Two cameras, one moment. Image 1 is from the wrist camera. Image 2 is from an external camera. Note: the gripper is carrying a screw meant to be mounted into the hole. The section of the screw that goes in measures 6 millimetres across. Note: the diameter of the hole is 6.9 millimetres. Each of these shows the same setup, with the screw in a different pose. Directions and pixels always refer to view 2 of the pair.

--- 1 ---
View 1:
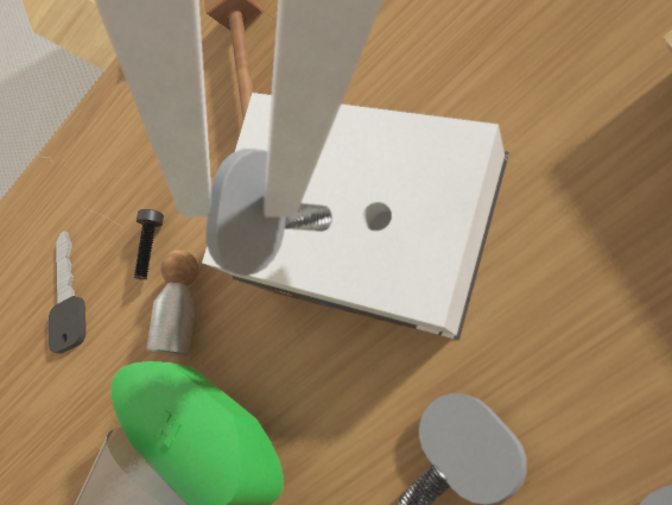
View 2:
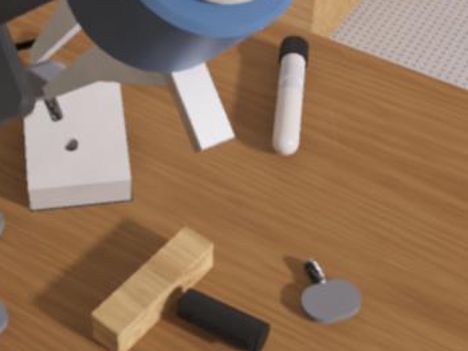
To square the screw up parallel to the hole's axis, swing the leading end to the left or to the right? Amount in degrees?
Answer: 13 degrees left
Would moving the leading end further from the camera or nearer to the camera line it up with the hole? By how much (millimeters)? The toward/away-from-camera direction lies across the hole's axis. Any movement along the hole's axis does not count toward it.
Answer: 8.2 mm nearer
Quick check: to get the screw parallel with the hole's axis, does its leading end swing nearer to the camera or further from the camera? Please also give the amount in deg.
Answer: 25 degrees further
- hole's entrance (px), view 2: (71, 144)
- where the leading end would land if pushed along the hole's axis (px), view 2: (59, 130)

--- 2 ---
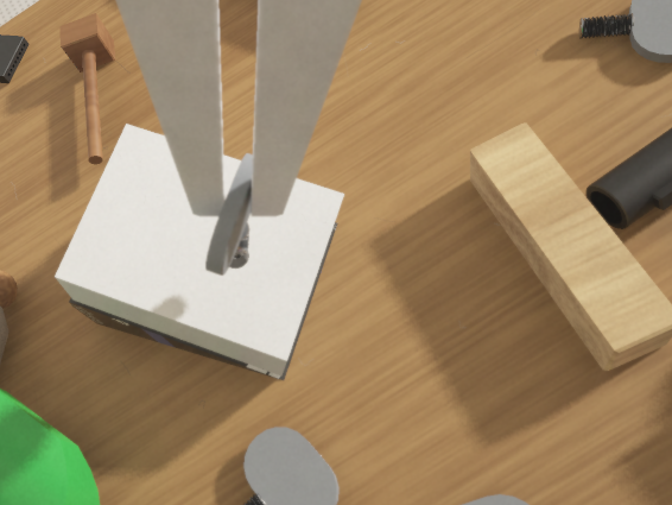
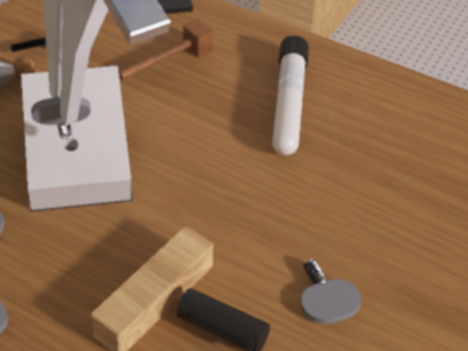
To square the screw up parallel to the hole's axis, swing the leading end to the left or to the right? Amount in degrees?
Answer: 2 degrees left
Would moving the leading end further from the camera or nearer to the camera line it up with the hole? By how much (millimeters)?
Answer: 0.9 mm further
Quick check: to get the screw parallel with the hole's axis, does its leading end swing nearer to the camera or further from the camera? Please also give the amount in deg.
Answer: 1 degree nearer
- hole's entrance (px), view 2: (71, 144)
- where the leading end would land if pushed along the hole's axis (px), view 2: (66, 147)

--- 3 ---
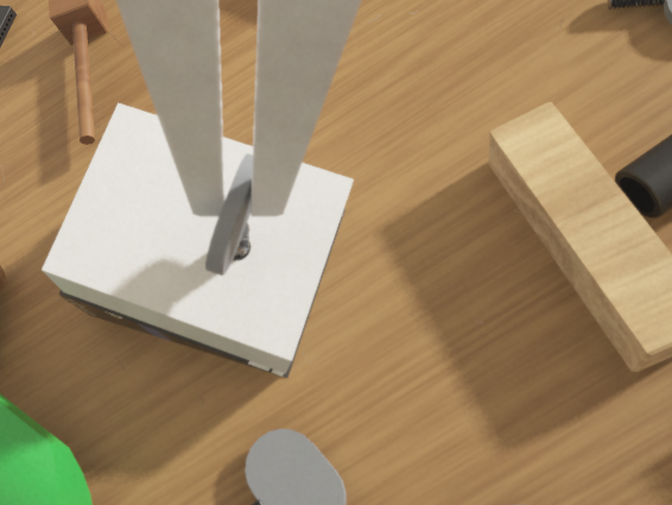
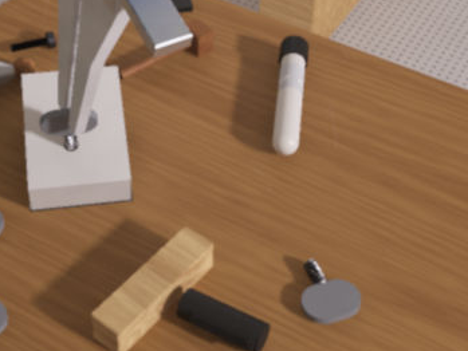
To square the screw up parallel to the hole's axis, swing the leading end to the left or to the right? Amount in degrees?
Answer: 0 degrees
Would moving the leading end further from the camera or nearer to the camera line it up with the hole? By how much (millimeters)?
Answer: 0.0 mm
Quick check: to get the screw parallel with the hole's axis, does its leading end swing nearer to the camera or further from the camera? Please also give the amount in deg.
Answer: 0 degrees
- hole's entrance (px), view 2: (71, 144)
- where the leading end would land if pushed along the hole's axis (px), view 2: (71, 144)

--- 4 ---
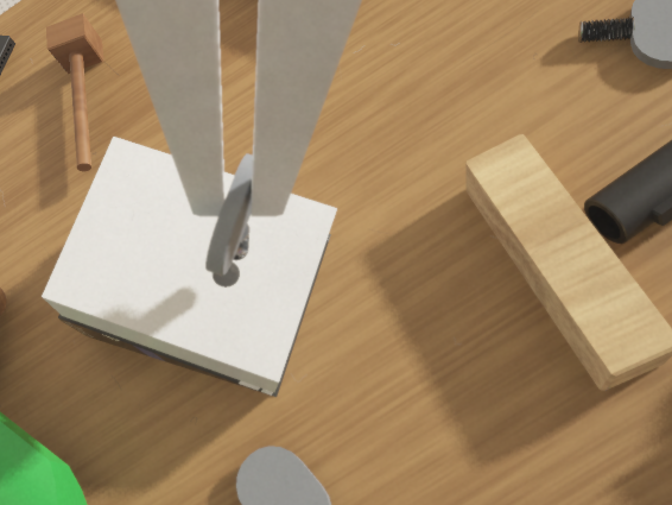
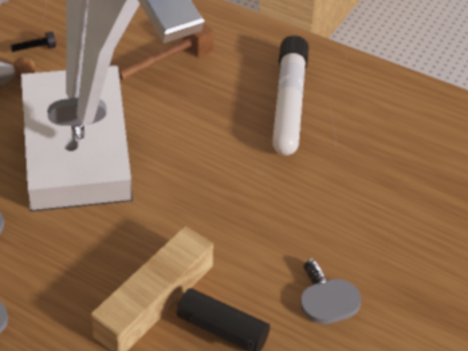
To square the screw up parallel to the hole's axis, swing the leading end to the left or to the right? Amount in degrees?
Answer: 1 degree right
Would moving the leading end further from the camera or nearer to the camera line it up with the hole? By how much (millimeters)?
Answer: 1.4 mm further
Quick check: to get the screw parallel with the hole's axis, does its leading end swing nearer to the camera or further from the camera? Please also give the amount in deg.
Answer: 0 degrees
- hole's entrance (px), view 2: (71, 144)
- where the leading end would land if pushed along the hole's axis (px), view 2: (79, 146)

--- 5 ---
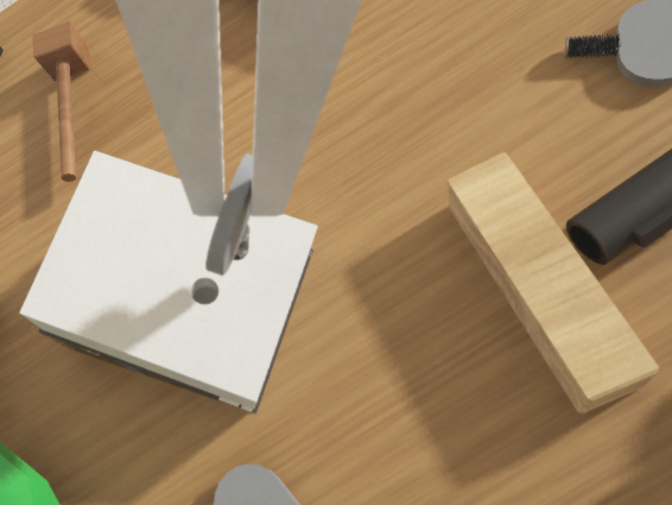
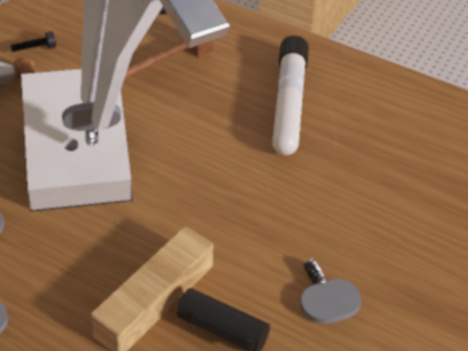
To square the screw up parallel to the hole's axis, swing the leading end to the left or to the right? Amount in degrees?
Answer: 1 degree right
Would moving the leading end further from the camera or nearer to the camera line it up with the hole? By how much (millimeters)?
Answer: 4.6 mm further
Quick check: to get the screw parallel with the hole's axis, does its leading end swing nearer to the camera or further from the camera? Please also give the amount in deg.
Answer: 1 degree further
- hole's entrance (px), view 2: (71, 144)
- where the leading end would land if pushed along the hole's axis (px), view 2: (92, 151)

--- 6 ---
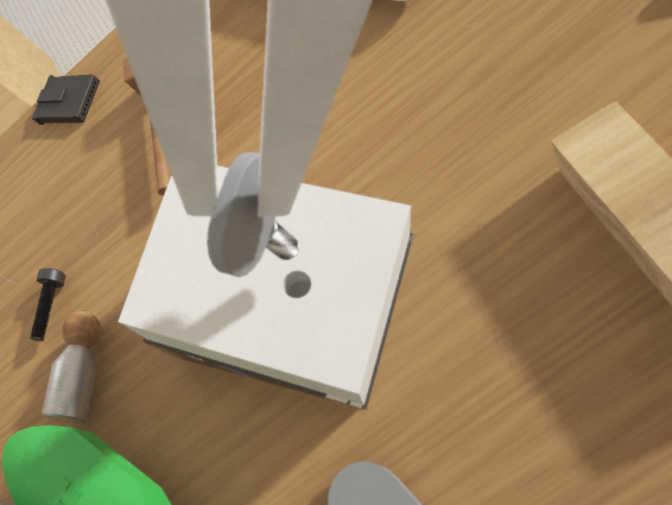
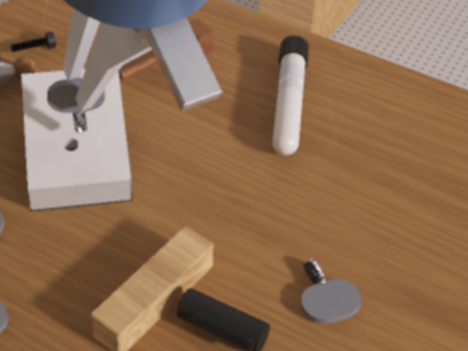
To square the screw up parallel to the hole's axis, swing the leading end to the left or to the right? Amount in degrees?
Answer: 3 degrees left
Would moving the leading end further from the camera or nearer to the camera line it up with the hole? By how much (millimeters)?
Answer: 2.3 mm nearer
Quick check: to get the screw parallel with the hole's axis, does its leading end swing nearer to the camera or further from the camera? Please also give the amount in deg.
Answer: 15 degrees further
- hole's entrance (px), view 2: (71, 144)
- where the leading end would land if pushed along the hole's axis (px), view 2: (82, 139)
